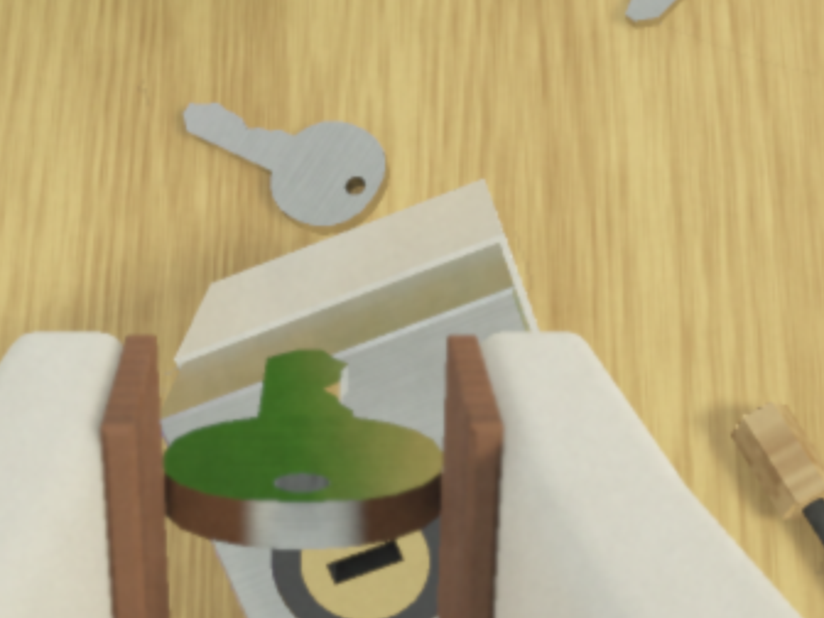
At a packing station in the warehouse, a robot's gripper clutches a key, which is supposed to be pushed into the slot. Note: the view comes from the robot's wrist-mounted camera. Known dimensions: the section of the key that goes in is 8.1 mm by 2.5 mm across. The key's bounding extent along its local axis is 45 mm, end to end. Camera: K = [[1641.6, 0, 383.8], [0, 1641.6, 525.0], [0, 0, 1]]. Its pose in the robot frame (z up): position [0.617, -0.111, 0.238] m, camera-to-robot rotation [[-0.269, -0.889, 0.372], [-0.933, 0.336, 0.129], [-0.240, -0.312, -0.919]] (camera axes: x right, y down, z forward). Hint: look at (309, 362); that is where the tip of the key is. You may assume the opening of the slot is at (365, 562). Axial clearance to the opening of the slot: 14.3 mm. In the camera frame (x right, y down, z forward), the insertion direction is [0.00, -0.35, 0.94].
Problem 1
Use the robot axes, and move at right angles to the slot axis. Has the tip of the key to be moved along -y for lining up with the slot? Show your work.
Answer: Move right ≈ 7.5 mm, along [-0.34, -0.89, -0.30]
Move farther from the camera ≈ 25.7 mm, along [-0.67, 0.45, -0.59]
y: 7.5 × -0.89 + 25.7 × 0.45 = 4.9 mm
=> no
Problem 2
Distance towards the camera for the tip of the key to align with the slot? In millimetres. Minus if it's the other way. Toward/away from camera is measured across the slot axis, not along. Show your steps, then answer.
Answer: Leading end at (309, 362), slot at (365, 562)
Gap along the axis ≈ 14.3 mm
Pushed straight in, it lands at (316, 327)
Its miss has a component of 229.3 px closer to the camera
Scale that way ≈ 8.91 px/mm
Offset = 229.3 / 8.91 = 25.7 mm
=> -25.7
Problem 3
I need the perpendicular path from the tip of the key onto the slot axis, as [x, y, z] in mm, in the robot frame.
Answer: [-19.8, 4.8, -17.4]
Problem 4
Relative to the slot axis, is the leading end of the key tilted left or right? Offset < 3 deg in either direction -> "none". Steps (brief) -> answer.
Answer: Leading end at (309, 362)
30 mm back along its center line: (304, 460)
If it were straight, that would be at (292, 460)
The difference has a component of 12.2 px right
At about 12.7 px/mm, that's 12.2 / 12.7 = 1.0 mm
Its rear end leans asin(1.0 / 30) = 2° that way, so its leading end points left
=> none
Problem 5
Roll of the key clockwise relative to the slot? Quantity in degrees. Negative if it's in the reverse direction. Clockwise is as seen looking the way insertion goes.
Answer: 22
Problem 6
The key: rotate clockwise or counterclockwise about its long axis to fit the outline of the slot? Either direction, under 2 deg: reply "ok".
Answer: counterclockwise
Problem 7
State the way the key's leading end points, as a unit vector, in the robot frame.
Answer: [0.67, 0.03, -0.74]
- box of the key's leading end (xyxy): [297, 349, 322, 375]
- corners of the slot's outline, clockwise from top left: (325, 563), (395, 538), (404, 560), (334, 585)
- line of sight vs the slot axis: 22 deg
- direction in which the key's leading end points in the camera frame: [-0.03, -0.35, 0.94]
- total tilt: 2 deg
